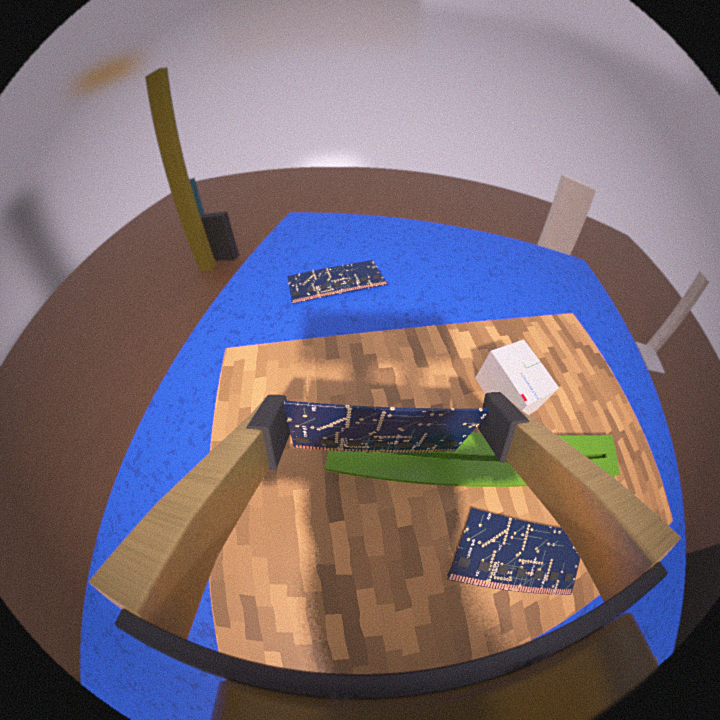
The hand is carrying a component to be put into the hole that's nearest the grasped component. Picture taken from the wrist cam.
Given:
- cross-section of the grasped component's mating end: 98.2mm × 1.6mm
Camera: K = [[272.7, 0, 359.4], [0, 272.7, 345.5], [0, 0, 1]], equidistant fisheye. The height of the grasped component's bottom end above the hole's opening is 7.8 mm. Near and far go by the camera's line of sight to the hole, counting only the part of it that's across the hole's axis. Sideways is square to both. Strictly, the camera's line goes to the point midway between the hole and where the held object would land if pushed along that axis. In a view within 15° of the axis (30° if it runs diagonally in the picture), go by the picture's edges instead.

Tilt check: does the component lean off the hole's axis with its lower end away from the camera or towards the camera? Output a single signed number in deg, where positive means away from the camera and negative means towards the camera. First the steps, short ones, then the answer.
Lower end at (377, 451)
30 mm back along its center line: (387, 427)
If it were straight, that would be at (381, 433)
The difference has a component of 8.1 px away from the camera
At about 1.87 px/mm, that's 8.1 / 1.87 = 4.3 mm
Its top leans asin(4.3 / 30) = 8° that way, so its lower end points towards the camera
=> -8
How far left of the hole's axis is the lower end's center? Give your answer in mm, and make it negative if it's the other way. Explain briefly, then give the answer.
Lower end at (377, 451), hole at (430, 454)
Gap along the axis ≈ 7.8 mm
Pushed straight in, it lands at (377, 455)
Its miss has a component of 47.0 px left
Scale that way ≈ 1.6 px/mm
Offset = 47.0 / 1.6 = 29.4 mm
=> +29.4
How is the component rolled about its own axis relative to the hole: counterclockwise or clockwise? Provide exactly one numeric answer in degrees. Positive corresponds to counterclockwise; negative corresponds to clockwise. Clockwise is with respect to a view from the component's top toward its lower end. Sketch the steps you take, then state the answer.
Across its lower end, its midline runs from (298, 446) to (451, 450)
Matched to the hole, that would run from (300, 435) to (452, 461)
So it's rolled about 9° counterclockwise
=> +9
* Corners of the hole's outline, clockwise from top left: (352, 442), (501, 455), (501, 461), (351, 447)
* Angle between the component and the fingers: 62°
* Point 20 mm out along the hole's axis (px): (438, 444)
